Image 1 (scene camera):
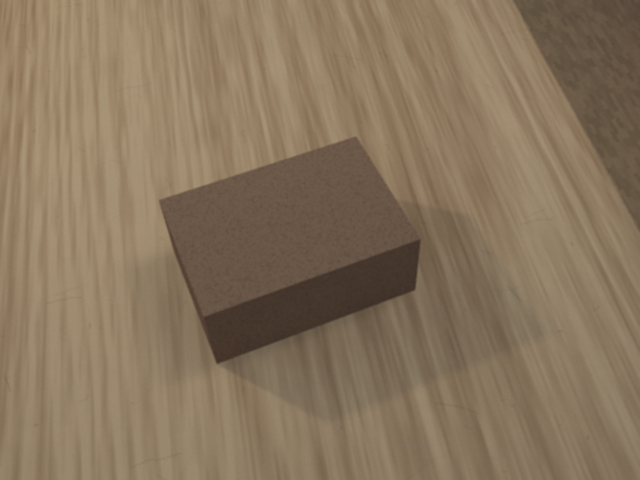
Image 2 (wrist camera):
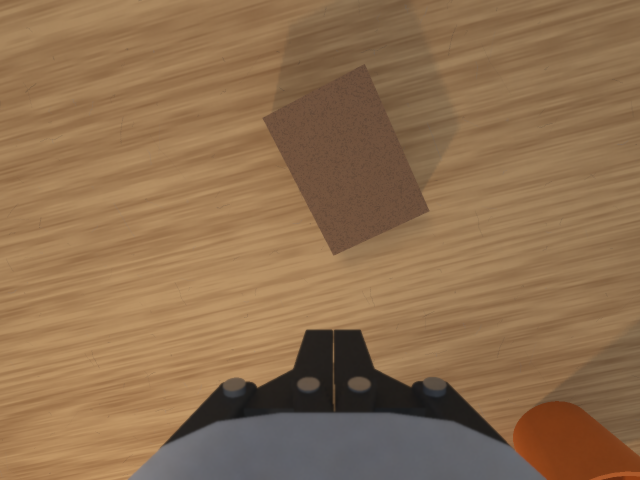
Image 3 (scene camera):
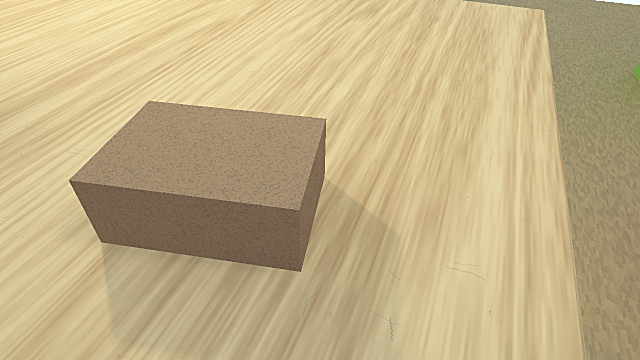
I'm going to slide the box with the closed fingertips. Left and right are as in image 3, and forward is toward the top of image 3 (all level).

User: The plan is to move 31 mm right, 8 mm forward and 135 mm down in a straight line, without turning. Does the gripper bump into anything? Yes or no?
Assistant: No
